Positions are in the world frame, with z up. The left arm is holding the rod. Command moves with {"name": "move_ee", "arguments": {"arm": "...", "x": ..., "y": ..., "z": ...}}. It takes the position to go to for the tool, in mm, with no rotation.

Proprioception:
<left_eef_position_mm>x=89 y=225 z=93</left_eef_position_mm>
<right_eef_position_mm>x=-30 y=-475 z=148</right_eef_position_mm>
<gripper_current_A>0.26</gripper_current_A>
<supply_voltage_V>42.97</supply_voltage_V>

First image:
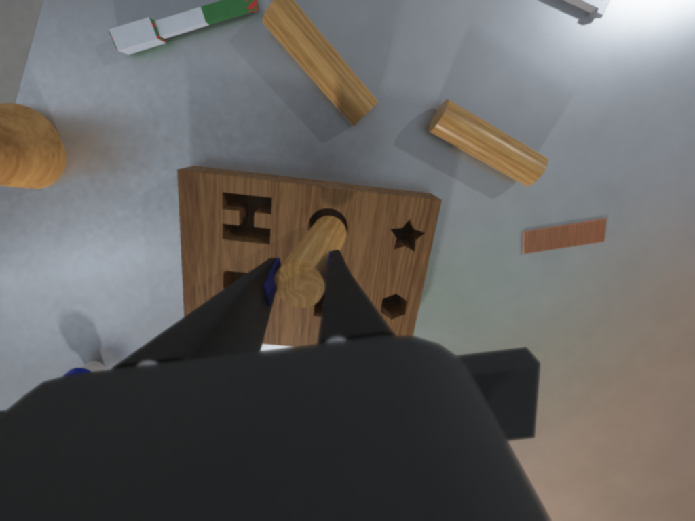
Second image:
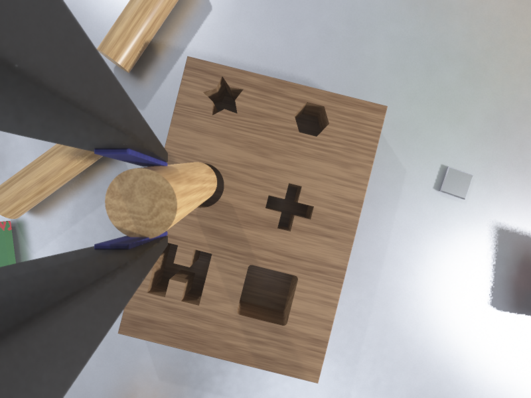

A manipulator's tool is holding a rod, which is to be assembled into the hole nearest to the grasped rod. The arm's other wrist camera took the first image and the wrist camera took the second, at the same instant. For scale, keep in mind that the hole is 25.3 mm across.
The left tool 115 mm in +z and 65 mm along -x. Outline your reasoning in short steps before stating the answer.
Now at x=89 y=225 z=93
Move by x=-65 y=0 z=115
x: 89 - 65 = 24
y: 225 + 0 = 225
z: 93 + 115 = 208
=> {"name": "move_ee", "arguments": {"arm": "left", "x": 24, "y": 225, "z": 208}}

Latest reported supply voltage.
42.97 V
